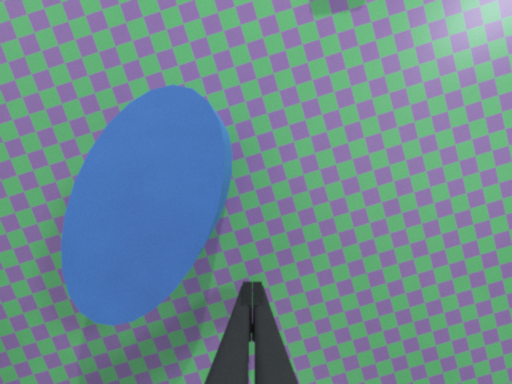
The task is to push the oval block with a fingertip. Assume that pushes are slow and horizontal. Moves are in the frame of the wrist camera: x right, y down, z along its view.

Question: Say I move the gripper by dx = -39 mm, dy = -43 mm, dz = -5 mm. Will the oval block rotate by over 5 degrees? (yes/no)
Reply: no

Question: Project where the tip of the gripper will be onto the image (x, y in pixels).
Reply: [177, 218]
